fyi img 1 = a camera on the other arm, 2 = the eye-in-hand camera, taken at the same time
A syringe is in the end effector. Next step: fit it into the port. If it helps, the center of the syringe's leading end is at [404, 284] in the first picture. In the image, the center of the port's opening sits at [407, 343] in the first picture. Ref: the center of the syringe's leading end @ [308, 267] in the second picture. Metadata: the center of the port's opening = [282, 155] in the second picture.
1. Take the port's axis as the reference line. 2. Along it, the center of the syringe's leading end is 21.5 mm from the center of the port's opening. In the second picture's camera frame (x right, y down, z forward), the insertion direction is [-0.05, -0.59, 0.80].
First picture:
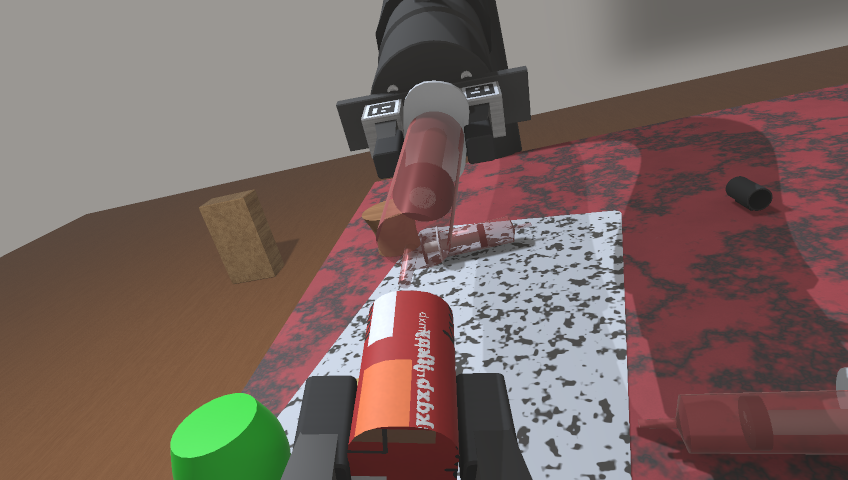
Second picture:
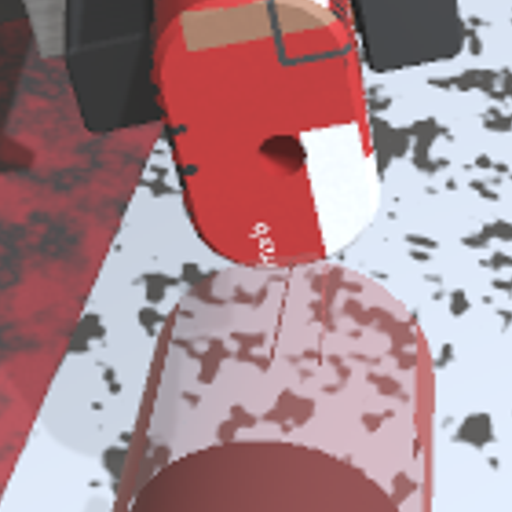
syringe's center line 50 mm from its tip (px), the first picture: [425, 183]
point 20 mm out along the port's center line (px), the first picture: [410, 290]
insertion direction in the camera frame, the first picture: [-0.02, 0.58, -0.81]
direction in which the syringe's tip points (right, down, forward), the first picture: [-0.12, 0.66, -0.74]
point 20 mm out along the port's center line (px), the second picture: [290, 270]
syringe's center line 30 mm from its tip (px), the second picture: [281, 463]
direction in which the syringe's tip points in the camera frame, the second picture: [0.07, -0.52, 0.85]
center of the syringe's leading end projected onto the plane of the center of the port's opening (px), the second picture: [297, 145]
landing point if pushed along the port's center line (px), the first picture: [399, 340]
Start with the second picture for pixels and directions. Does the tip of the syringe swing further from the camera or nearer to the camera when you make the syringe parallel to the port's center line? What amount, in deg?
nearer, 5.4 deg
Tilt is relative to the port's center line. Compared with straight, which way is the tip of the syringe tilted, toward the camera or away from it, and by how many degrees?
Away from the camera, 5.4°
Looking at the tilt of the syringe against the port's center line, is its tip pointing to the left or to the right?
right
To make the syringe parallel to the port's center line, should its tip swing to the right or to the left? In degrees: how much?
left, 6.7 deg
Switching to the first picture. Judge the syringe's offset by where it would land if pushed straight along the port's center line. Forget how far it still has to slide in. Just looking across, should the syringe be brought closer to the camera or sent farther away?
farther away
